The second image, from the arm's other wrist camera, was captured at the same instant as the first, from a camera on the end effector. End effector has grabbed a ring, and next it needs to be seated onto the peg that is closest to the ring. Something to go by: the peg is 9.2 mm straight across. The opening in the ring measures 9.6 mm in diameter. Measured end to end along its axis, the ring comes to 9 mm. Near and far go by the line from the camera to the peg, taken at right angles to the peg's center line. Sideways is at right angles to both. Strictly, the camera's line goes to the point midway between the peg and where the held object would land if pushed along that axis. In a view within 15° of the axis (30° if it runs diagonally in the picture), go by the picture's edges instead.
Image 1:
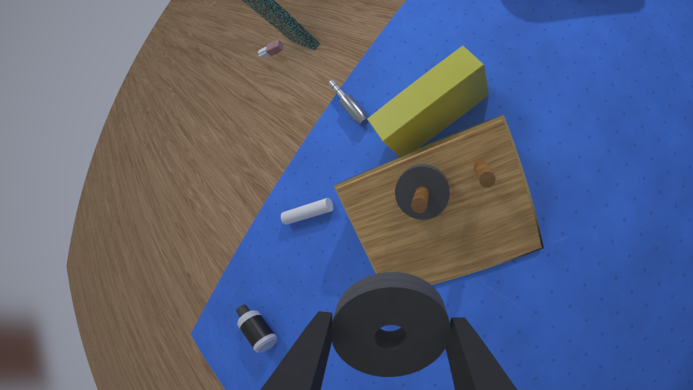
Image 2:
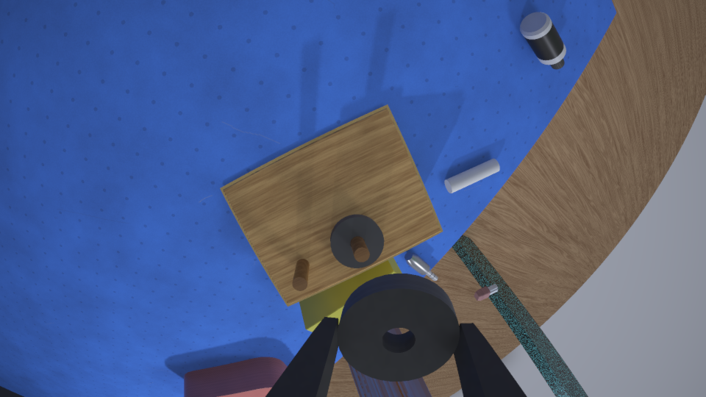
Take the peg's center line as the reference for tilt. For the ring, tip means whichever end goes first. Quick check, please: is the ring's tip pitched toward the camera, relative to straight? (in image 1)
No
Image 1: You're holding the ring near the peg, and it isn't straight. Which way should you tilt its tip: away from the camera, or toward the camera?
toward
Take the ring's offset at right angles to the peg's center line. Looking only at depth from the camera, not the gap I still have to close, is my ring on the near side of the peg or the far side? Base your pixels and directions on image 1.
It's on the far side.
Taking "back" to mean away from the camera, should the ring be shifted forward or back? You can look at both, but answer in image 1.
forward
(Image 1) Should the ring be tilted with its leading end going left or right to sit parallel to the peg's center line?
Right
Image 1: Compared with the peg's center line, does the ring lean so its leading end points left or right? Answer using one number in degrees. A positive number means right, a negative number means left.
-11
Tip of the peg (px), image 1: [419, 205]
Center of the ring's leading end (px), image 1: [390, 319]
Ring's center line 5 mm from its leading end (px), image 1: [390, 329]
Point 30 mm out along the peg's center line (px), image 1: [413, 225]
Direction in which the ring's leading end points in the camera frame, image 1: [0.11, -0.23, 0.97]
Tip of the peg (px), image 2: [361, 254]
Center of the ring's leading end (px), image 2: [398, 322]
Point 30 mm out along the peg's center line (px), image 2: [369, 275]
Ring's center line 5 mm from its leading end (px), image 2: [398, 332]
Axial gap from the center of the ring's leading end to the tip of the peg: 88 mm
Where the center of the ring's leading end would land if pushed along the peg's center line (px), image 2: [362, 241]
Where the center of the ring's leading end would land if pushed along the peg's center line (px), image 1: [417, 219]
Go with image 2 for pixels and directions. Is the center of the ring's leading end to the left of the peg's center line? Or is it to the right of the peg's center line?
Right
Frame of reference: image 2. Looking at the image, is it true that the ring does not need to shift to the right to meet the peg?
Yes
